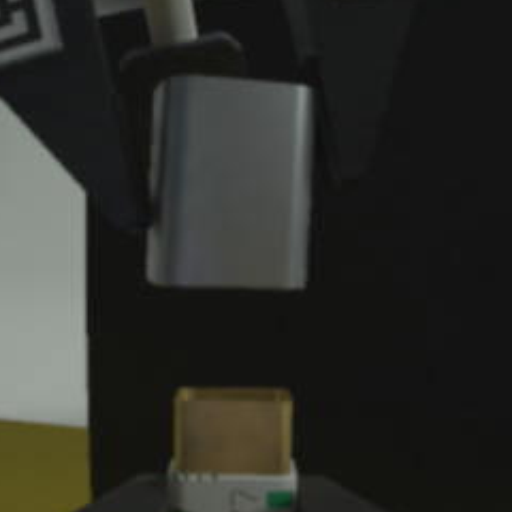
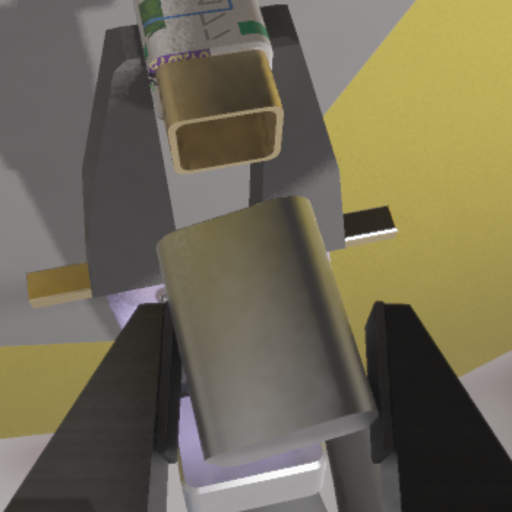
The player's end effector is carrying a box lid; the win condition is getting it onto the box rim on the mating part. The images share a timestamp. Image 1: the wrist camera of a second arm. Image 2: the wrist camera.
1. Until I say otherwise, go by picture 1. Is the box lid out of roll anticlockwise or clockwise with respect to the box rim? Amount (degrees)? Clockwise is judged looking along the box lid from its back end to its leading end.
Anticlockwise, 13°

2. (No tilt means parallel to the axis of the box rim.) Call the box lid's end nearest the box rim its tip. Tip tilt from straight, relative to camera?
3° away from the camera.

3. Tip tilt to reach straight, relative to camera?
3° toward the camera.

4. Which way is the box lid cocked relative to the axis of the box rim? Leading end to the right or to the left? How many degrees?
Left, 2°

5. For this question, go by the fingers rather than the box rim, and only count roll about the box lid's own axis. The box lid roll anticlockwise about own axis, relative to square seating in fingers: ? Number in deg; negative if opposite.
9
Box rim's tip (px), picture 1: (233, 394)
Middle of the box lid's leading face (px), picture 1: (223, 283)
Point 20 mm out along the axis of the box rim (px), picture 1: (234, 277)
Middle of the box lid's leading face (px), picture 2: (240, 238)
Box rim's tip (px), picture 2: (227, 142)
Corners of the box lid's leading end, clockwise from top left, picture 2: (146, 238), (306, 187), (319, 239), (185, 281)
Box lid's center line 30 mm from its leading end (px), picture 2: (290, 419)
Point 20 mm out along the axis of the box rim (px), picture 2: (252, 242)
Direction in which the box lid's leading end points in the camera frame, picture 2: [-0.26, -0.90, 0.34]
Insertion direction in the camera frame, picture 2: [-0.23, -0.89, 0.39]
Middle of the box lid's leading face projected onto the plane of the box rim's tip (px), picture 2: (216, 143)
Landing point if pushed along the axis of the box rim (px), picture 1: (222, 394)
